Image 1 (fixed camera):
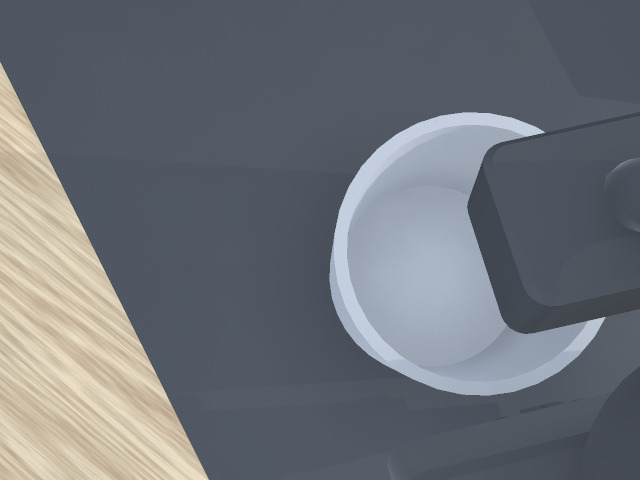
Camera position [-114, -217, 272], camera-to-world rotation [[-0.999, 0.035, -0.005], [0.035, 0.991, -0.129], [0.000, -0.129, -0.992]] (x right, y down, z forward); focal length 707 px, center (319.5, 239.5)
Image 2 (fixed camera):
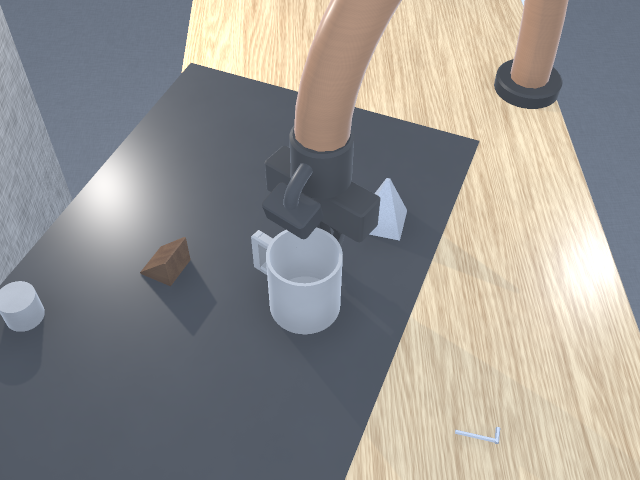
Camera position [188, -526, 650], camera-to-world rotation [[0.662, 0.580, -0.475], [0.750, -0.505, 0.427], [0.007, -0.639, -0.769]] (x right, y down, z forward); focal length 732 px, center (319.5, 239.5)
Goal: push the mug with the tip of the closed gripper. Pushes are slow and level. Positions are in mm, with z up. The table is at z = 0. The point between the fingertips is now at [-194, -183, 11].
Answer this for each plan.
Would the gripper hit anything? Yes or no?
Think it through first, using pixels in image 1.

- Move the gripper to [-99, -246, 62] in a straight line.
Path of the gripper's tip: [542, 420] to [266, 235]
Height above the table: 11 mm to 62 mm
After 22 mm, a finger hits the mug at [499, 374].
Answer: Yes
